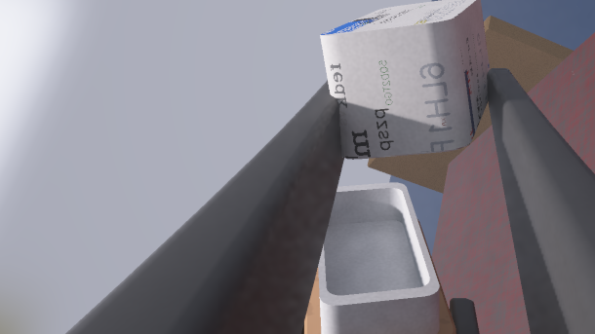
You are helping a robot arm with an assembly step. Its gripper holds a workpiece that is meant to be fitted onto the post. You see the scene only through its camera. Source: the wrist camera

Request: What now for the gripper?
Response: Tilt the workpiece's back end 7.7° right and 6.9° closer to the camera, pivoting on its leading end. Turn it 19.8° counterclockwise, as seen from its back end. Shift the workpiece 12.7 mm left and 7.8 mm closer to the camera. Then push it straight on.

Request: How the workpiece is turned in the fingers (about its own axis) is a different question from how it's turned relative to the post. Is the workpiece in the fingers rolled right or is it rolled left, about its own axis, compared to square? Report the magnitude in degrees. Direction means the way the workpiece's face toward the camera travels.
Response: left, 10.0°

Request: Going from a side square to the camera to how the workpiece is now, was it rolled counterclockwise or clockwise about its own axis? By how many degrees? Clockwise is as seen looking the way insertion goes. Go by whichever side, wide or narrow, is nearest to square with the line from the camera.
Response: clockwise, 12.4°

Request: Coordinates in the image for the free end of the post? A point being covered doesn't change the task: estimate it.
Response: [369, 233]

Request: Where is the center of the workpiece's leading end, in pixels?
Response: [426, 119]

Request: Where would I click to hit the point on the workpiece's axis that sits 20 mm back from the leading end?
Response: [412, 28]

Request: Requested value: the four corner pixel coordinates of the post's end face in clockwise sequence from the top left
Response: [314, 188], [404, 181], [442, 294], [320, 307]

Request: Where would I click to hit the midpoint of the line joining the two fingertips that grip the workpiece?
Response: [422, 82]

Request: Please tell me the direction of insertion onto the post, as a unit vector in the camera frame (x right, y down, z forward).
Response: [0.00, 0.96, 0.28]

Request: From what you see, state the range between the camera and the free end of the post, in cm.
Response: 15.5 cm

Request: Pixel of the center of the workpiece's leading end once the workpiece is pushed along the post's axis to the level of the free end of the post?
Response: [426, 215]

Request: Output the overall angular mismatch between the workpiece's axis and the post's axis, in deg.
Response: 10.4°
